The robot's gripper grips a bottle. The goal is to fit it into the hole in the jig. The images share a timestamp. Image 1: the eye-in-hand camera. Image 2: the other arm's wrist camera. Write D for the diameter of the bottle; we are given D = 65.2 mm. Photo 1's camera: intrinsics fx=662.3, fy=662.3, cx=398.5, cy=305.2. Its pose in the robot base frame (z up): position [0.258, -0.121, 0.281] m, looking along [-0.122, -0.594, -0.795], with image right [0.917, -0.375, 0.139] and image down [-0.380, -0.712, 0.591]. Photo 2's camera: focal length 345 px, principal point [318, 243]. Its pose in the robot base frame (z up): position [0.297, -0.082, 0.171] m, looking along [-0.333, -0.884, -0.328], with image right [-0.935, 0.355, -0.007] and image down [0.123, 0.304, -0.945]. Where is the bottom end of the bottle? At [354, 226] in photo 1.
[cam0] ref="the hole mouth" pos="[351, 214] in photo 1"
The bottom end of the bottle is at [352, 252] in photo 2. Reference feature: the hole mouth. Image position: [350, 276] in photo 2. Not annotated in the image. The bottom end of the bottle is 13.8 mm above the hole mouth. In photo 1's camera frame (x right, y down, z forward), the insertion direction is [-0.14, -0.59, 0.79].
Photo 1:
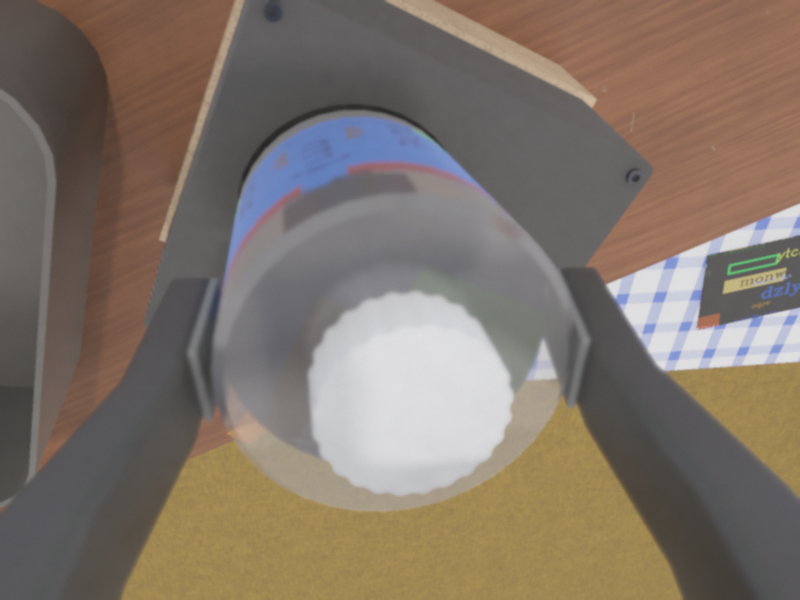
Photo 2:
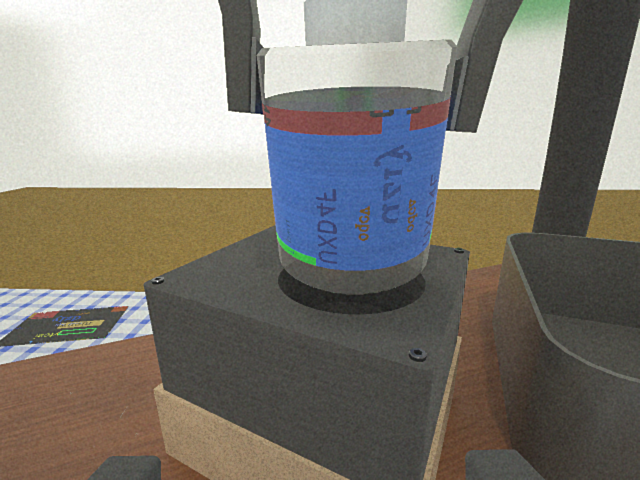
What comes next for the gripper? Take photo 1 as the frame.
Tilt the bottle's tail end 2.7° to the left and 10.4° further from the camera, pivoting on its leading end. Move the bottle 3.6 mm further from the camera. Then push it straight in.
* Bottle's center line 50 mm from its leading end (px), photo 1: [378, 300]
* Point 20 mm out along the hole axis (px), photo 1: [357, 248]
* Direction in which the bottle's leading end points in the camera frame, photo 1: [-0.16, -0.43, 0.89]
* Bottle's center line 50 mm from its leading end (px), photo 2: [353, 139]
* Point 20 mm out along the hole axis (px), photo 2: [351, 236]
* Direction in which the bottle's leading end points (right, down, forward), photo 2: [0.04, 0.87, 0.50]
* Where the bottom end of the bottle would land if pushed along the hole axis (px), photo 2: [351, 279]
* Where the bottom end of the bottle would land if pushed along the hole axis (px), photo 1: [350, 203]

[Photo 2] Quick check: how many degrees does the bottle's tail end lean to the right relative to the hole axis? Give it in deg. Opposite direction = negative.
-0.8
